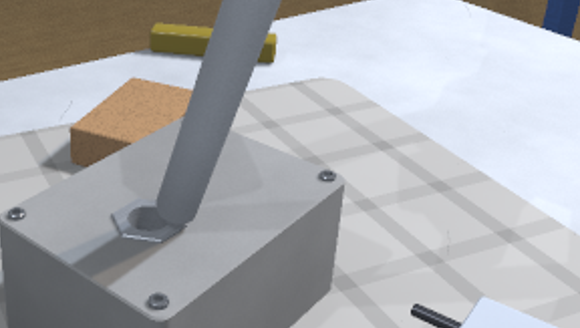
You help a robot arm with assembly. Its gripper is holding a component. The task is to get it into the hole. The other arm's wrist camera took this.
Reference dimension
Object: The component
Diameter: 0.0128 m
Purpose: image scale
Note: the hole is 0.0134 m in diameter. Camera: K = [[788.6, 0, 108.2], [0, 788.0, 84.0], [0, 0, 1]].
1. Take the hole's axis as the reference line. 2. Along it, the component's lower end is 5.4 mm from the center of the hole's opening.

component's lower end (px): (176, 207)
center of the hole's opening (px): (148, 218)
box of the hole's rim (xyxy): [127, 206, 170, 230]
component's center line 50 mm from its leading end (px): (218, 91)
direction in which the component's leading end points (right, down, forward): [-0.16, 0.71, 0.69]
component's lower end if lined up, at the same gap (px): (148, 203)
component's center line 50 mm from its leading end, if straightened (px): (180, 55)
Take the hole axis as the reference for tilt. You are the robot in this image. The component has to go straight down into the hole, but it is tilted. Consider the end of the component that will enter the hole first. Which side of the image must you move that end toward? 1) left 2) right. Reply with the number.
2
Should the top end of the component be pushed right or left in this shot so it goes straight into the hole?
Left.
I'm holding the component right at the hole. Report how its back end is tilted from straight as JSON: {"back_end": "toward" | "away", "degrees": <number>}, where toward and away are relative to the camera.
{"back_end": "toward", "degrees": 18.3}
